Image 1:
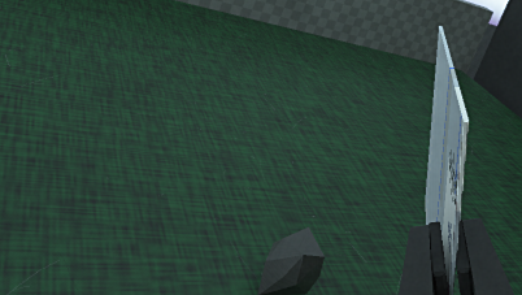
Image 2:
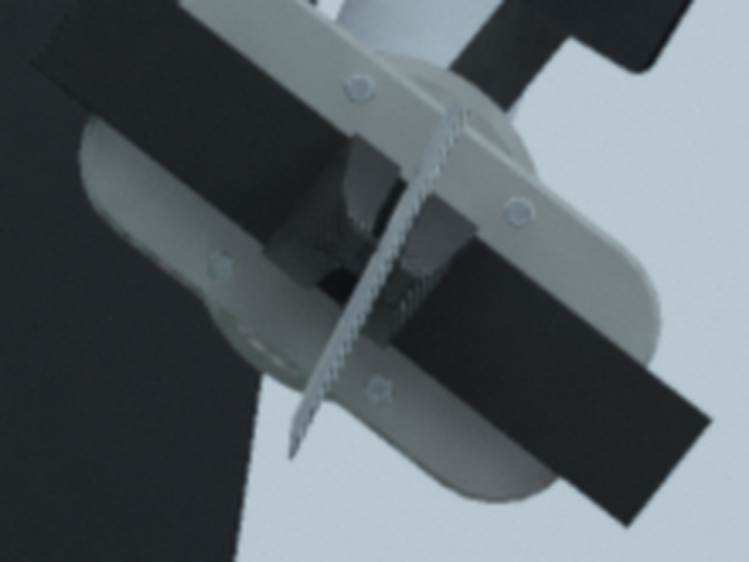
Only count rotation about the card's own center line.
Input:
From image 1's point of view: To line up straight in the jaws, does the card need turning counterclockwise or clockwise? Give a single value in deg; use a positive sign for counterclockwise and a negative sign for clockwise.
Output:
11
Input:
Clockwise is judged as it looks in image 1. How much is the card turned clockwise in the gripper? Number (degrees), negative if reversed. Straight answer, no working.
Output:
11
